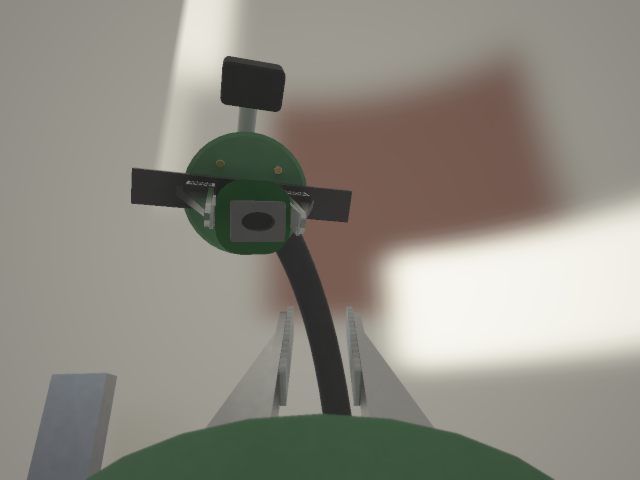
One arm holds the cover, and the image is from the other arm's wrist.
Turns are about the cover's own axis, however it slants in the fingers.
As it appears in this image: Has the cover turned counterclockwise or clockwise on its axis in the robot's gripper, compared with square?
counterclockwise

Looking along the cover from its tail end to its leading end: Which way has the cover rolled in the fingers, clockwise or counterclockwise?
clockwise
